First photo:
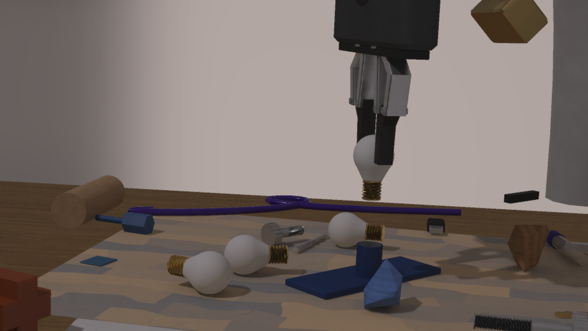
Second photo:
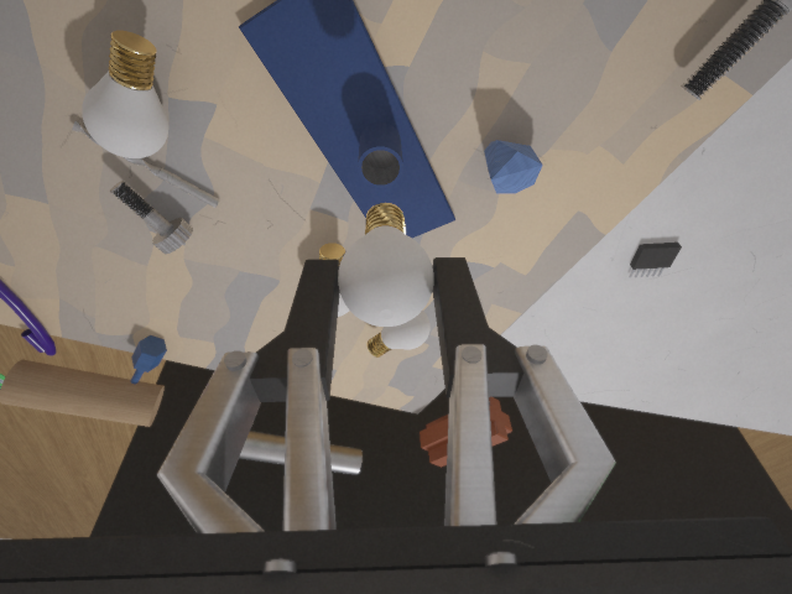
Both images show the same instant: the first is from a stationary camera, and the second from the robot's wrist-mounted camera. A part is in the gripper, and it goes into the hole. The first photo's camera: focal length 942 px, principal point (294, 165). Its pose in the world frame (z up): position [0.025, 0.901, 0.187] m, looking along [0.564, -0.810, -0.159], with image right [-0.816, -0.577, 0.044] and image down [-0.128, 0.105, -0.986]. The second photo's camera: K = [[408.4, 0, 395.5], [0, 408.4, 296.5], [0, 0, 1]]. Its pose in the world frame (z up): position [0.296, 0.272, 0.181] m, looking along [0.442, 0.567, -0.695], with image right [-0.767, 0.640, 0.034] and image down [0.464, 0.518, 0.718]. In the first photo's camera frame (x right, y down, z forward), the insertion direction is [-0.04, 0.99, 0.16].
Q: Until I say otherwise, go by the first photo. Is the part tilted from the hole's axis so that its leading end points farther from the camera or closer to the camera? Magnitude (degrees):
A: 0°
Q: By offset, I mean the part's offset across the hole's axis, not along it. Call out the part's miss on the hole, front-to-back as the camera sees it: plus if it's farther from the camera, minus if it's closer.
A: -2 mm
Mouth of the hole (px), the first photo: (369, 244)
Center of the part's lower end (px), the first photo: (371, 199)
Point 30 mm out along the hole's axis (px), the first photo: (372, 202)
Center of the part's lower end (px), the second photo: (385, 218)
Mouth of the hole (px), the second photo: (380, 168)
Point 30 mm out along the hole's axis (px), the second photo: (381, 210)
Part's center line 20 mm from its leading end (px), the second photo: (385, 255)
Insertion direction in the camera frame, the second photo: [-0.03, -0.72, 0.69]
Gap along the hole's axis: 33 mm
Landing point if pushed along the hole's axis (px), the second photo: (383, 171)
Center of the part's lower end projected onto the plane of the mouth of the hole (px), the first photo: (368, 244)
